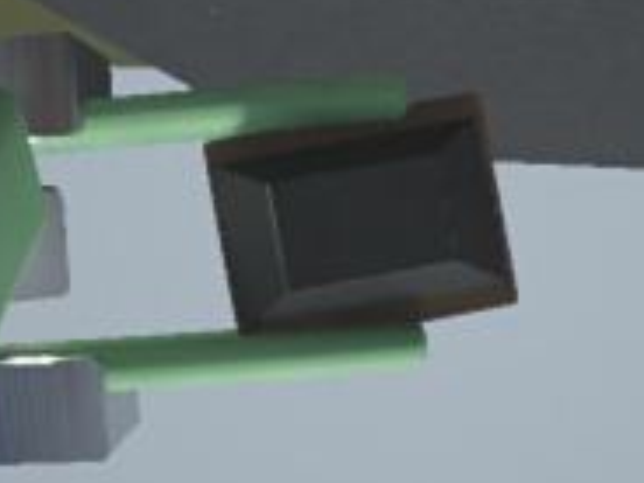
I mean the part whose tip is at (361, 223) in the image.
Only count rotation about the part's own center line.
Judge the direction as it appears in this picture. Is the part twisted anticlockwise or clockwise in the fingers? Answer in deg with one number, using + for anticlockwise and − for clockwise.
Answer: 6
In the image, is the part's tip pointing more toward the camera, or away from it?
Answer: Toward
